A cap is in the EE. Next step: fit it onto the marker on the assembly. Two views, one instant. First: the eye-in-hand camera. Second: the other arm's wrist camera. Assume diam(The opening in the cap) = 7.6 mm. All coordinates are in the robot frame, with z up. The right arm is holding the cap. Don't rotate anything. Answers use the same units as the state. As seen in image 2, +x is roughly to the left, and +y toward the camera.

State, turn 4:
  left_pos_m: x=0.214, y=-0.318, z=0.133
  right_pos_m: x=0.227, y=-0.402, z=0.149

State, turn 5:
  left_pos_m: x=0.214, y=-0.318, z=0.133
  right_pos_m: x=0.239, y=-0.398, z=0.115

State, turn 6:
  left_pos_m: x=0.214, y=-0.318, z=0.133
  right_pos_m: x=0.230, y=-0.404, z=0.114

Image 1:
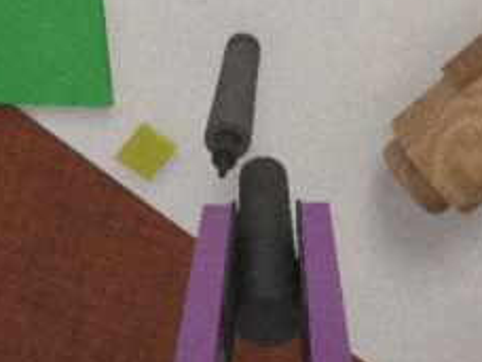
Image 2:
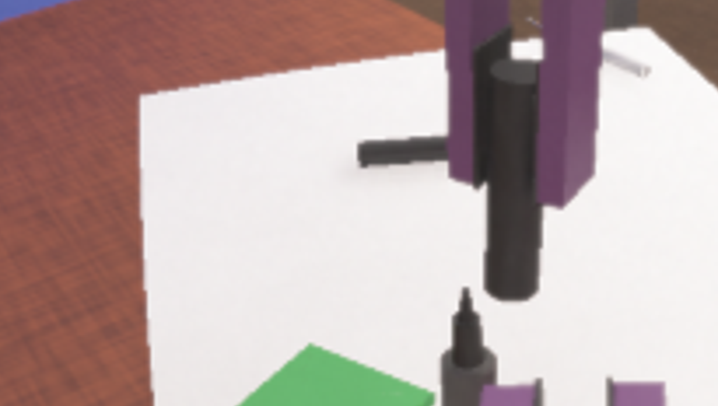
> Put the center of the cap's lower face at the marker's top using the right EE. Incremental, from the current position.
x=0.009, y=-0.002, z=-0.003
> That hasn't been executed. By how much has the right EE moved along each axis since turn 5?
x=-0.009, y=-0.006, z=-0.001
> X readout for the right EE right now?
0.230 m
